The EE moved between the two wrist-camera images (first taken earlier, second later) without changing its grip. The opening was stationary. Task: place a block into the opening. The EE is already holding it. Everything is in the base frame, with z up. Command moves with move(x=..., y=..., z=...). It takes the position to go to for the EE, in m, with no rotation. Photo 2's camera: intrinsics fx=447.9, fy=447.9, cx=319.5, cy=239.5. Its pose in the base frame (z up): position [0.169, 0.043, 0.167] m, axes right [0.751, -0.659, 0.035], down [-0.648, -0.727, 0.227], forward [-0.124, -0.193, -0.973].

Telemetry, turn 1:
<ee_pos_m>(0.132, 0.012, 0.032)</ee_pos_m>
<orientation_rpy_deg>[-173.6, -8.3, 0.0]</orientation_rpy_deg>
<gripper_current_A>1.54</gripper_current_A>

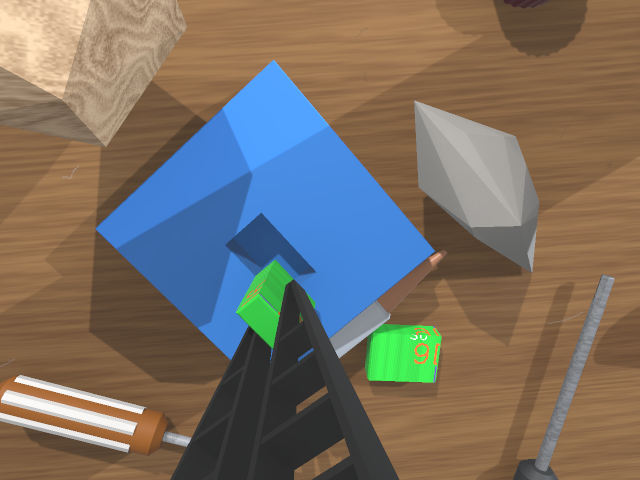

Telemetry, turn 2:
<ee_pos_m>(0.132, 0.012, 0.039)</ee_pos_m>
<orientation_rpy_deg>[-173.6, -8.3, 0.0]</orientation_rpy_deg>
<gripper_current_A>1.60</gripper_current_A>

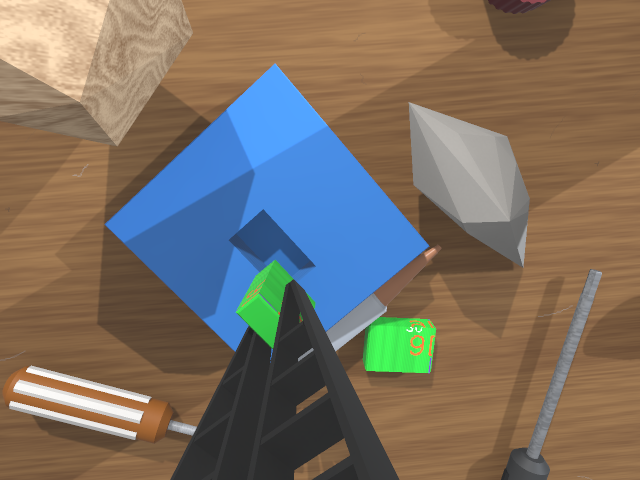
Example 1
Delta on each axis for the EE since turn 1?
(0.000, 0.000, 0.007)
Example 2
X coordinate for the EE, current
0.132 m
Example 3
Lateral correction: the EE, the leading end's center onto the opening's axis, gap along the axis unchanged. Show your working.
Now at (0.132, 0.012, 0.039)
Move by (0.002, 0.010, 0.000)
x: 0.132 + 0.002 = 0.134
y: 0.012 + 0.010 = 0.022
z: 0.039 + 0.000 = 0.039
So: move(x=0.134, y=0.022, z=0.039)
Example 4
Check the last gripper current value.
1.60 A
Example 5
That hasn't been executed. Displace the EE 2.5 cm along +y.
move(x=0.132, y=0.037, z=0.039)
